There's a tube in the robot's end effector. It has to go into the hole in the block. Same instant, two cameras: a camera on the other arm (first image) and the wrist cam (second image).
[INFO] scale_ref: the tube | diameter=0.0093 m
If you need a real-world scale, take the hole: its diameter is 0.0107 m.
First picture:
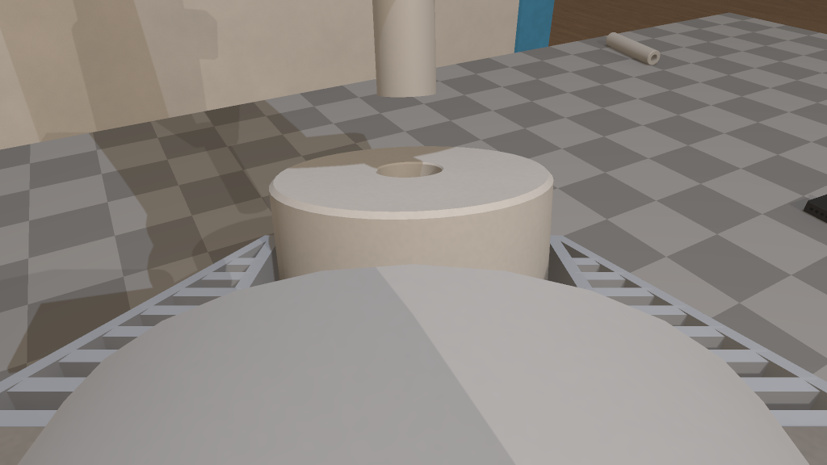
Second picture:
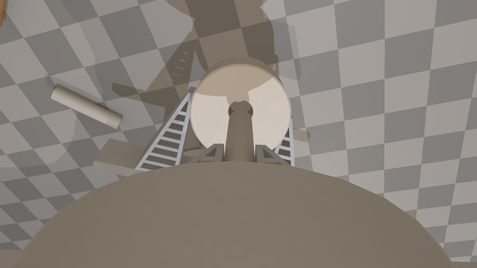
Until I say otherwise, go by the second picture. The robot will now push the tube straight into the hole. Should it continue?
Yes. It's lined up and straight, so slide it straight in.
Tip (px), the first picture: [406, 94]
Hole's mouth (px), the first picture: [409, 169]
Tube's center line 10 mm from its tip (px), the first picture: [404, 25]
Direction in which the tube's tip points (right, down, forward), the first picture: [0.03, 0.94, 0.33]
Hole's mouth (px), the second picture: [240, 111]
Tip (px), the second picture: [240, 121]
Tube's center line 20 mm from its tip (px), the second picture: [239, 140]
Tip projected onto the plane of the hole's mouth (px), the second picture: [240, 111]
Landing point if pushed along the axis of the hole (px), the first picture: [409, 169]
